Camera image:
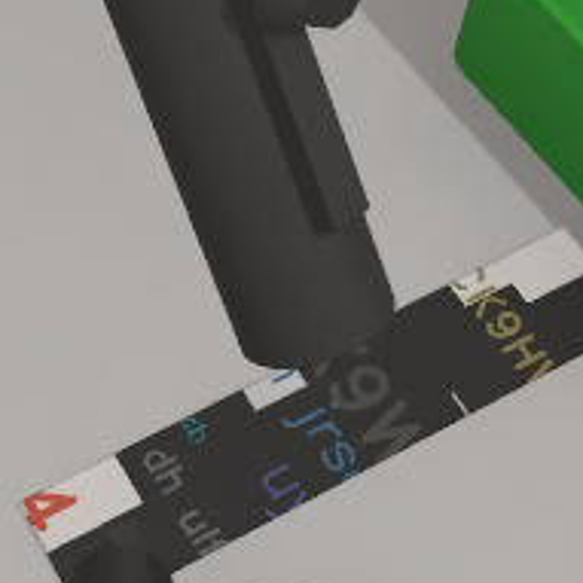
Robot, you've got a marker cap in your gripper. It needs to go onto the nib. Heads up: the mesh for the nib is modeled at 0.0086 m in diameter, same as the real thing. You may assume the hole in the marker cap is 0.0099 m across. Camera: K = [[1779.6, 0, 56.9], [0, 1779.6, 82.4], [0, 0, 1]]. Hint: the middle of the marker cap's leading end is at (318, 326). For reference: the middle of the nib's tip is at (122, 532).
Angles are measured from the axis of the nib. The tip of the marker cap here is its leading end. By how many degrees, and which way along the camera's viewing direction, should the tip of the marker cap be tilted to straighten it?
8° away from the camera
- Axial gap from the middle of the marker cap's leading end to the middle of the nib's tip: 7.0 mm
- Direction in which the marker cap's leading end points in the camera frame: [0.36, 0.89, 0.27]
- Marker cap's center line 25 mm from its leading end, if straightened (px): (341, 46)
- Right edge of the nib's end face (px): (140, 534)
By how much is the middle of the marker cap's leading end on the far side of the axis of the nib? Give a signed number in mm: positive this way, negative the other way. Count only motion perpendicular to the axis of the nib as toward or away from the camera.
17.8
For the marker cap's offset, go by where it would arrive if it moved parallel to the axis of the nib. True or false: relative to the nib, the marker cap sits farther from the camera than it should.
True
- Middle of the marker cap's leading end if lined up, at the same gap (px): (124, 457)
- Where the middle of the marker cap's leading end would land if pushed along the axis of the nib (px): (312, 397)
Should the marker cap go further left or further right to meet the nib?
left
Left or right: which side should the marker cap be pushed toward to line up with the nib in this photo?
left
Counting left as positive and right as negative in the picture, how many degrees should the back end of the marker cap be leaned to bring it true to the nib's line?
-22°
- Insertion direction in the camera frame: [0.00, 0.89, 0.46]
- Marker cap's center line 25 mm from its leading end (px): (212, 45)
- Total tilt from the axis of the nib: 24 degrees
